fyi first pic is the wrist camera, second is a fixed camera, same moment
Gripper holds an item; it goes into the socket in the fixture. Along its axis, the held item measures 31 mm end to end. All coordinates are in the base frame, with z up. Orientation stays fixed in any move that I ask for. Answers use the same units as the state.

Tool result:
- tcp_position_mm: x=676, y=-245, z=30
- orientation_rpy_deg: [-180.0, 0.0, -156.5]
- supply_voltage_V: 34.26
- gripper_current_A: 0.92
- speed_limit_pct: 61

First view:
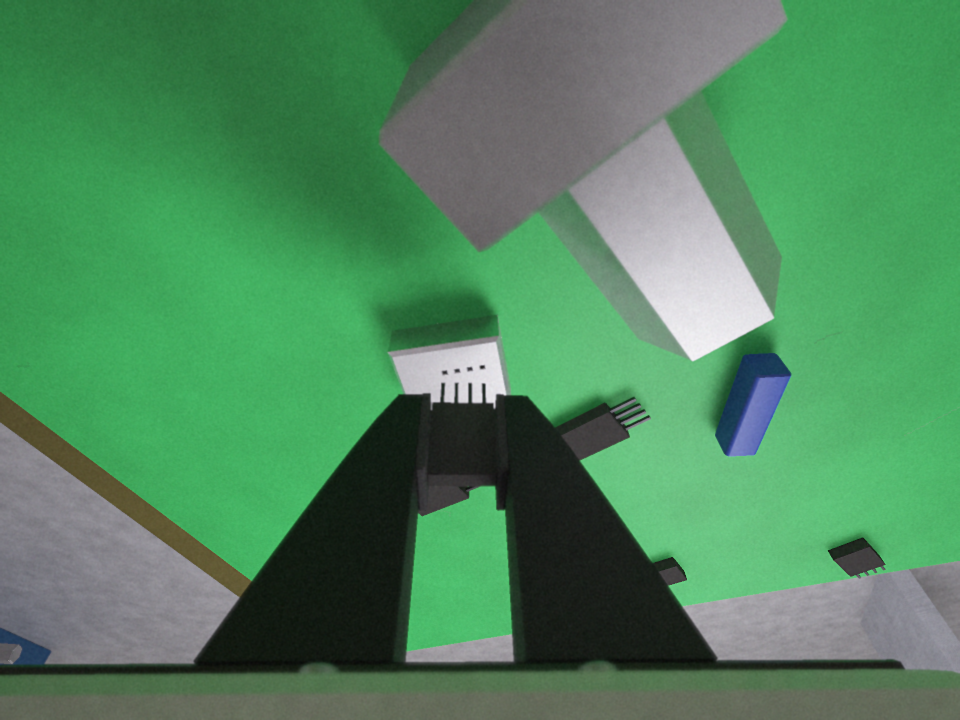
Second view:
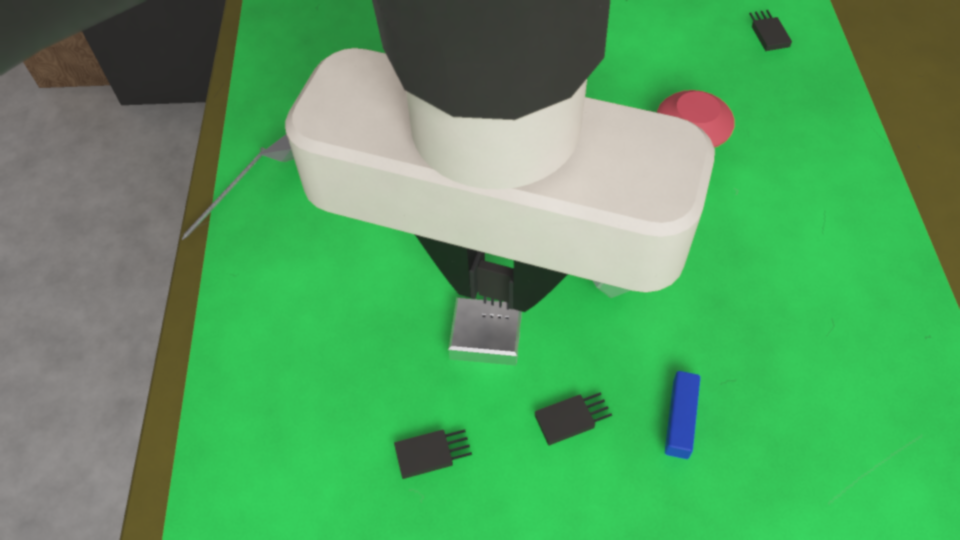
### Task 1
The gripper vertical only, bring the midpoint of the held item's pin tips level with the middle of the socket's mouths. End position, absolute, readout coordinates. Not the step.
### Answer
x=676, y=-245, z=23
